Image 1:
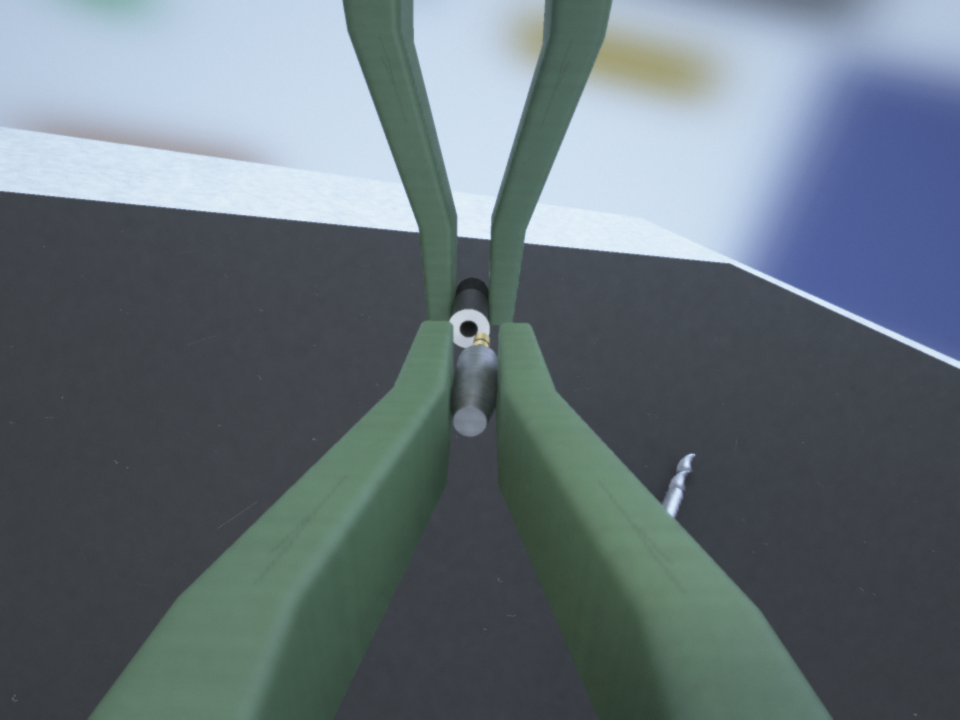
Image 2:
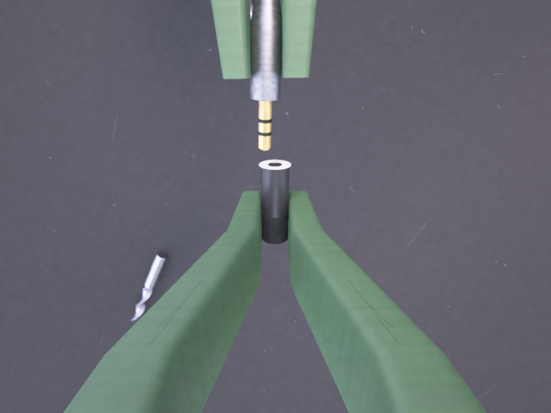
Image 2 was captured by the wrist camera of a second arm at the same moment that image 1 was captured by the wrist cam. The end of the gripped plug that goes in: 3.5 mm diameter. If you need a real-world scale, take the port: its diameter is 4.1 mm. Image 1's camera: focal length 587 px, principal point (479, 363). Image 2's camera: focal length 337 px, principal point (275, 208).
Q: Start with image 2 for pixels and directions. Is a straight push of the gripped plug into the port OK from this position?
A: No. Tilt the gripped plug's back end 4° to the far side, pivoting on its leading end. Move the gripped plug 3 mm right and 1 mm to the near side. Then guide it straight in.
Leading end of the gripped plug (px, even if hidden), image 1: (481, 339)
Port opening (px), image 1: (468, 329)
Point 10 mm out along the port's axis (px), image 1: (466, 347)
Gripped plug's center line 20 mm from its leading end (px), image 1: (476, 376)
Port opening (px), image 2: (275, 164)
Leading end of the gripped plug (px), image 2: (264, 149)
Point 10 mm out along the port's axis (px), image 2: (275, 129)
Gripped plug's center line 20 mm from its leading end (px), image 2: (265, 73)
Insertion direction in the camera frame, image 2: [0.00, 0.91, 0.42]
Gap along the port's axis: 4 mm
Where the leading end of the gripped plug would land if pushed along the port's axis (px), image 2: (264, 164)
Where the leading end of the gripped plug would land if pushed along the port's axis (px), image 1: (482, 331)
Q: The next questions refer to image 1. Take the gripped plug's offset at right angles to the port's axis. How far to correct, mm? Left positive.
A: 3 mm
